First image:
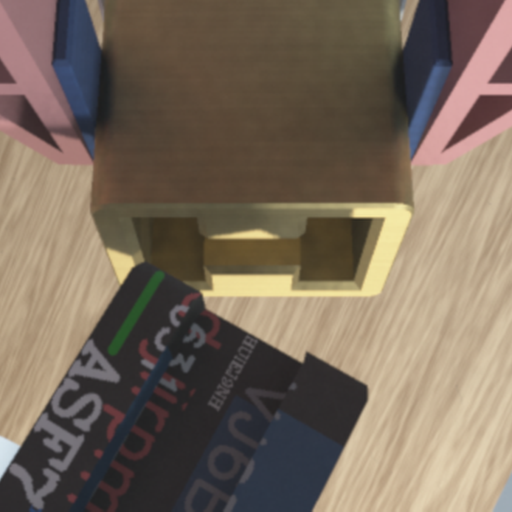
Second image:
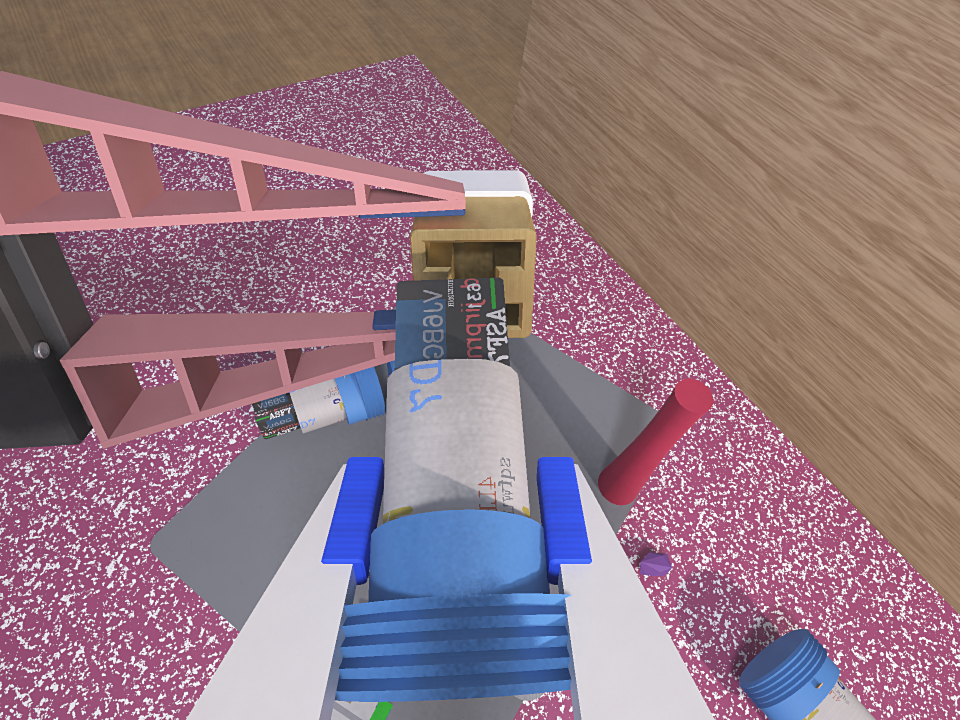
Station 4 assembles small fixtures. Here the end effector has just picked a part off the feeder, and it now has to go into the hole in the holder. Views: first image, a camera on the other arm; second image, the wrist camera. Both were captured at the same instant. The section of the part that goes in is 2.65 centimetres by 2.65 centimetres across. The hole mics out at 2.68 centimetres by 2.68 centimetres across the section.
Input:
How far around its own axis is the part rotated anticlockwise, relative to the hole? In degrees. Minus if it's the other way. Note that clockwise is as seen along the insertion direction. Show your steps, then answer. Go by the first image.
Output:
Across its tip, its midline runs from (157, 291) to (357, 404)
Matched to the hole, that would run from (157, 291) to (357, 405)
So it's rolled about 0°
Answer: 0

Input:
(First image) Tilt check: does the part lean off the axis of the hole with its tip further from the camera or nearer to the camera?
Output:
Nearer

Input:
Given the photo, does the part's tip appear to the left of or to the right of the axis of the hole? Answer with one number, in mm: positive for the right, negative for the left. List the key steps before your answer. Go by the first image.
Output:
Tip at (255, 346), hole at (252, 257)
Gap along the axis ≈ 12.0 mm
Pushed straight in, it lands at (255, 242)
Its miss has a component of 2.9 px to the right
Scale that way ≈ 8.53 px/mm
Offset = 2.9 / 8.53 = 0.3 mm
Answer: 0.3

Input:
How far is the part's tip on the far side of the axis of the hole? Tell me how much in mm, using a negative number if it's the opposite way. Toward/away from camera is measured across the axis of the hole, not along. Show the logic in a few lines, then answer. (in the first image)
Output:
The first image: tip at (255, 346), hole at (252, 257)
The second image: tip at (452, 306), hole at (473, 287)
Let g be the gap along the axis, d the offset away from the first image's camera, and s the offset to the right in the first image
s ≈ 0.3 mm
In the first image it looks 9.7 mm out along the axis: 0.95 g + 0.3 d = 9.7
In the second image it looks -5.9 mm across the axis (right is positive): 1.0 d - 0.01 s = -5.9
Solving: g = 12.1 mm, d = -5.9 mm
Answer: -5.9

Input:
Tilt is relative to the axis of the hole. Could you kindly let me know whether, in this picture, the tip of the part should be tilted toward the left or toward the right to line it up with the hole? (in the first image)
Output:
The tip should be tilted toward the left.

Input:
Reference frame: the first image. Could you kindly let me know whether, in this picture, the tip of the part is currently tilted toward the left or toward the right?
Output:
The tip is tilted toward the right.
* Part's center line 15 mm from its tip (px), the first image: (184, 473)
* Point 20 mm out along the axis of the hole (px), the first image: (252, 431)
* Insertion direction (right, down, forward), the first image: [0.00, -0.90, 0.44]
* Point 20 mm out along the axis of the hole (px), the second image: (474, 321)
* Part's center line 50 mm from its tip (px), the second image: (457, 489)
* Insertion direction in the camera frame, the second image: [-0.01, -0.55, 0.83]
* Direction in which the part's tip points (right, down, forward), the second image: [-0.05, -0.89, 0.46]
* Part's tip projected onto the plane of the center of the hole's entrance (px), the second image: (453, 286)
